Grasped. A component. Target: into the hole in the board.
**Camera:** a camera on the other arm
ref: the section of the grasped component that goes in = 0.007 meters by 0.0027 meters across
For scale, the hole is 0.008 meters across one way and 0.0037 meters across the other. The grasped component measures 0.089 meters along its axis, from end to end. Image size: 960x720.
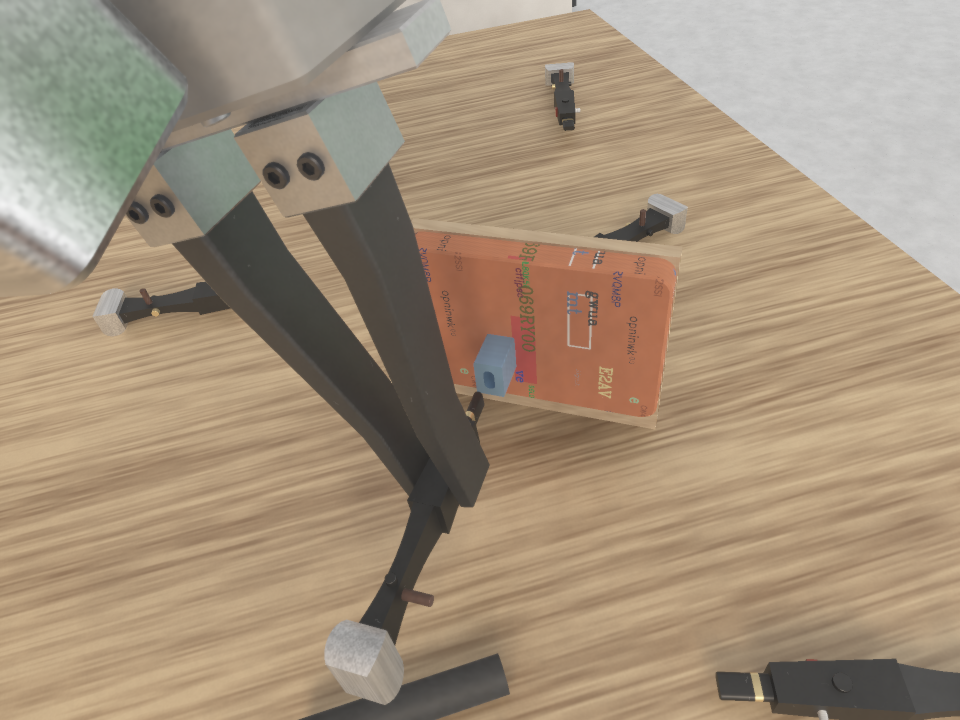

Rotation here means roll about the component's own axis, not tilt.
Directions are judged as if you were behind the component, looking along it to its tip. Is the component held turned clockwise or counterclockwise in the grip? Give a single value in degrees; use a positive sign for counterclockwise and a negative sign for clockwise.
-14
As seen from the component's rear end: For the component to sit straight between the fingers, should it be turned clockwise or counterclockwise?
Counterclockwise
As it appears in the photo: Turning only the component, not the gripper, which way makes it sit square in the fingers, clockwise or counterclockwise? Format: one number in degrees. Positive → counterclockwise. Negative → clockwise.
14
